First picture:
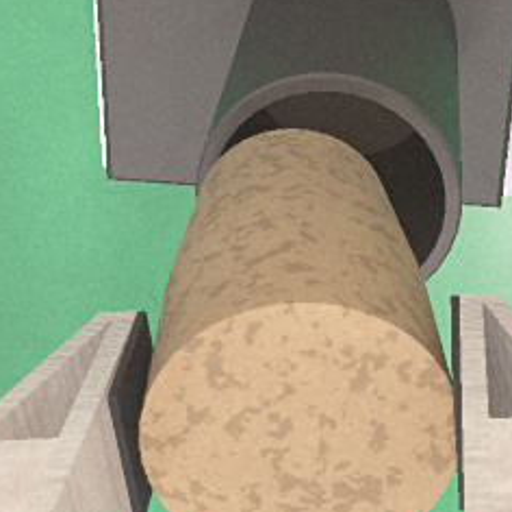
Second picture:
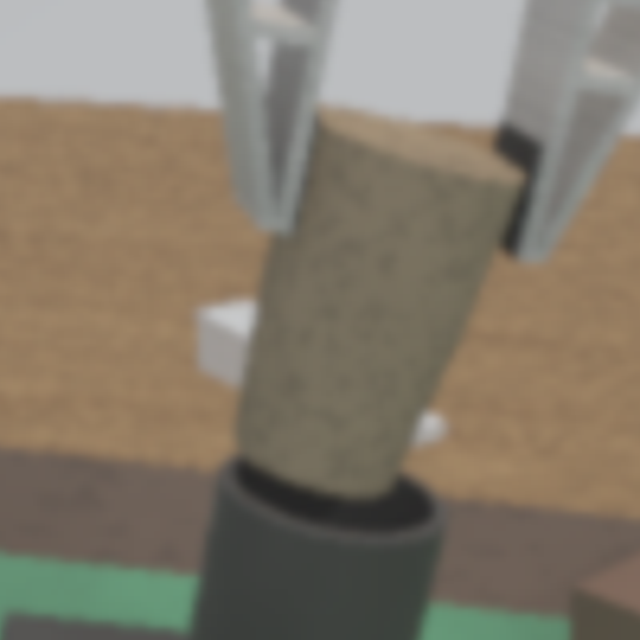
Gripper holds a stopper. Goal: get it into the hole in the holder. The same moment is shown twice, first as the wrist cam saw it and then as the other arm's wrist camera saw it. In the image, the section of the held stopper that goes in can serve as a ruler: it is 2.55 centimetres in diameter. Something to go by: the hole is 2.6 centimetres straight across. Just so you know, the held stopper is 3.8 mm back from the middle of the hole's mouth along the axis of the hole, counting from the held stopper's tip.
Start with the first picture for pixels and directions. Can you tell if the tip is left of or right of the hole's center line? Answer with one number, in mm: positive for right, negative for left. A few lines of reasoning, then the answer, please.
Tip at [293, 218], hole at [329, 202]
Gap along the axis ≈ 3.8 mm
Pushed straight in, it lands at [296, 203]
Its miss has a component of 32.6 px left
Scale that way ≈ 9.07 px/mm
Offset = 32.6 / 9.07 = 3.6 mm
=> -3.6
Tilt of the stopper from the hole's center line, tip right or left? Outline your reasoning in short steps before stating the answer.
Tip at [293, 218]
30 mm back along its center line: [299, 369]
If it were straight, that would be at [265, 369]
The difference has a component of 33.8 px right
At about 11.07 px/mm, that's 33.8 / 11.07 = 3.1 mm
Its tail end leans asin(3.1 / 30) = 6° that way, so its tip points left
=> left
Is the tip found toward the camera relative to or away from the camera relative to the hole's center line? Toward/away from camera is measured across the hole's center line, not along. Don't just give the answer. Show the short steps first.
The first picture: tip at [293, 218], hole at [329, 202]
The second picture: tip at [312, 458], hole at [334, 489]
Let g be the gap along the axis, d the offset away from the first picture's camera, and s the offset to the right in the first picture
s ≈ -3.6 mm
In the first picture it looks 2.3 mm out along the axis: 0.45 g + 0.89 d + 0.02 s = 2.3
In the second picture it looks 3.1 mm out along the axis: 0.93 g - 0.36 d + 0.04 s = 3.1
Solving: g = 3.8 mm, d = 0.8 mm
=> away
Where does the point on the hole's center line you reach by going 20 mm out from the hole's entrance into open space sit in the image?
[316, 293]
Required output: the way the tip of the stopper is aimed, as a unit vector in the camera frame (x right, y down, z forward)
[-0.09, -0.56, 0.82]
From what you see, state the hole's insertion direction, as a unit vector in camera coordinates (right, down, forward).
[0.01, -0.57, 0.82]
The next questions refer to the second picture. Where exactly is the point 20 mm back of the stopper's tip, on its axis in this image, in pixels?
[360, 309]
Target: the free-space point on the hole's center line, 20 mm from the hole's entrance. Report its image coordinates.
[366, 339]
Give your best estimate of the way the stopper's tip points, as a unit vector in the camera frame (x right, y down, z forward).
[-0.29, 0.90, 0.32]
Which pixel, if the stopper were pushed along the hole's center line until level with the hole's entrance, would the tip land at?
[306, 486]
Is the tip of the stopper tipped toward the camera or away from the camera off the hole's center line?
toward
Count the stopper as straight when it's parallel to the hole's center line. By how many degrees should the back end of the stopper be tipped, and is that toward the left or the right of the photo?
6°, toward the left.
